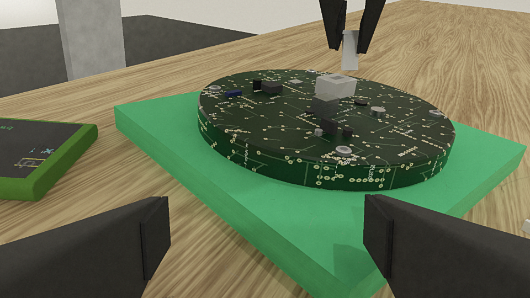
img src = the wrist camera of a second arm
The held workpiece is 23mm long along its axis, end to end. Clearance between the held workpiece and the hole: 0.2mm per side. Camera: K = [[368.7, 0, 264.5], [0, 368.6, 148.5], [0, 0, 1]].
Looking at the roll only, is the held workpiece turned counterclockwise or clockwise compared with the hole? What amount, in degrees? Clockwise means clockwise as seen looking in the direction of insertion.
Unclear from this view: somewhere between 59 degrees clockwise and 29 degrees clockwise. A closer look or another angle would help.

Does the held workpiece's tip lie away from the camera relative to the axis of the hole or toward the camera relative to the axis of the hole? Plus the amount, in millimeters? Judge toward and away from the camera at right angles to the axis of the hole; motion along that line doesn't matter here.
Unclear from this view: somewhere between 3.0 mm toward and 7.0 mm away. I'd look again from closer, or from another side.

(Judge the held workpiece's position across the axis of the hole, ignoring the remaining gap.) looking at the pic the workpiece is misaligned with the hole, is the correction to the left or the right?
to the left

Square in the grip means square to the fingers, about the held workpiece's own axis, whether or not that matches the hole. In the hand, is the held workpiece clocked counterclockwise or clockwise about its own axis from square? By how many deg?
Unclear from this view: somewhere between 7 degrees clockwise and 24 degrees counterclockwise. I'd look again from closer, or from another side.

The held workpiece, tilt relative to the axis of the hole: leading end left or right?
Right

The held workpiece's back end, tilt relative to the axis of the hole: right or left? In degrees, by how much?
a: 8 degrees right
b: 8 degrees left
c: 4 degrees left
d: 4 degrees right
b

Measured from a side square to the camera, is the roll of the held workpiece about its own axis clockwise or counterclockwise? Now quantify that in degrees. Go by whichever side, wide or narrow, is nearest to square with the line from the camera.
Unclear from this view: probably between 6 degrees counterclockwise and 37 degrees counterclockwise. I'd look again from closer, or from another side.

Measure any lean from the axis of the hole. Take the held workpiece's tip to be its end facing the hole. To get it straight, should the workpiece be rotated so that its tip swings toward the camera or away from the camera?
Away from the camera

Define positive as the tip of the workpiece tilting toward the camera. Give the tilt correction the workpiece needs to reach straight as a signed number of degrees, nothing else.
-7

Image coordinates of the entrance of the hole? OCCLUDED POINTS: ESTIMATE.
(337, 77)

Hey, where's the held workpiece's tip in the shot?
(349, 70)

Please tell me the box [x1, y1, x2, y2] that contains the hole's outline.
[328, 75, 345, 79]

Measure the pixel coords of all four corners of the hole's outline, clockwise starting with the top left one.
(328, 77), (338, 75), (345, 77), (335, 79)

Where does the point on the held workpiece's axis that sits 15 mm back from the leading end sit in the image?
(350, 43)

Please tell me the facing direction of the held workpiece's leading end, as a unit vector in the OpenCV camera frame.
[0.02, 0.95, 0.31]

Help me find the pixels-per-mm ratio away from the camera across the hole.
0.4

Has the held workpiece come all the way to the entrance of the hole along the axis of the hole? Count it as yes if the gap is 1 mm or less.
No

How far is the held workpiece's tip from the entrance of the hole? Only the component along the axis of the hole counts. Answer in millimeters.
4.7 mm

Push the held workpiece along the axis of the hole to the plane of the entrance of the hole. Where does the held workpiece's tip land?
(347, 78)
